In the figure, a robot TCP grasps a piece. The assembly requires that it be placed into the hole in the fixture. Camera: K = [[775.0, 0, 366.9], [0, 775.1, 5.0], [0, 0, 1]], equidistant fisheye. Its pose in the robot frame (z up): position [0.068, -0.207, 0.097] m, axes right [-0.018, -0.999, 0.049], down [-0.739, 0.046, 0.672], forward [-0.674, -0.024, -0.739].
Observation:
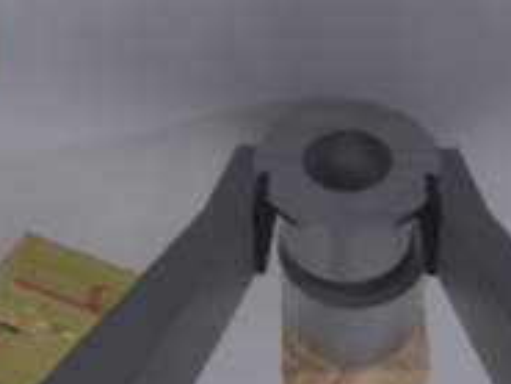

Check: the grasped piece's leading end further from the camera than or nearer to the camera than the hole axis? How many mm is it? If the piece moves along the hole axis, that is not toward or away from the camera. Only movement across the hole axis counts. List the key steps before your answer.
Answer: Leading end at (346, 231), hole at (354, 240)
Gap along the axis ≈ 5.1 mm
Pushed straight in, it lands at (346, 245)
Its miss has a component of 4.4 px nearer to the camera
Scale that way ≈ 4.3 px/mm
Offset = 4.4 / 4.3 = 1.0 mm
=> nearer, 1.0 mm
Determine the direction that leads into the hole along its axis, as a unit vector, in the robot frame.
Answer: [-1.00, 0.04, 0.00]
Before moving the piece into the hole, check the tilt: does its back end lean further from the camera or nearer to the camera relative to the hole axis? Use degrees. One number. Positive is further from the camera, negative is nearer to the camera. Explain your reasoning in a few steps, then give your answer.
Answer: If it were straight, the piece would be seen about 31° from end-on
It's seen about 40° from end-on
Its back end leans 40 - 31 = 9° further from the camera, so its leading end points nearer to the camera
=> 9
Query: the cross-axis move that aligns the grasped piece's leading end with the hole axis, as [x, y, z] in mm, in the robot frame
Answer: [-0.1, -1.5, -1.0]
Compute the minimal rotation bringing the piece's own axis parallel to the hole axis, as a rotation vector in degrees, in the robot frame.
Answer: [0, -9, 1]
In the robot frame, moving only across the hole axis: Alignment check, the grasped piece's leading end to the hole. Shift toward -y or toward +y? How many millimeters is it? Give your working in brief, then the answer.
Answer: Move to the right ≈ 1.4 mm, along [-0.04, -1.00, 0.04]
Move further from the camera ≈ 1.0 mm, along [0.00, -0.04, -1.00]
y: 1.4 × -1.0 + 1.0 × -0.04 = -1.4 mm
=> -y, 1.4 mm
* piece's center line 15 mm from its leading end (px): (347, 178)
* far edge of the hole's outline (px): (354, 189)
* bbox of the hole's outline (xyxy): [292, 190, 416, 295]
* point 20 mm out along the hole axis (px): (354, 184)
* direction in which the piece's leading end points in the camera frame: [-0.02, 0.84, 0.54]
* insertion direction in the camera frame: [-0.02, 0.74, 0.67]
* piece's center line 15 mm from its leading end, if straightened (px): (346, 188)
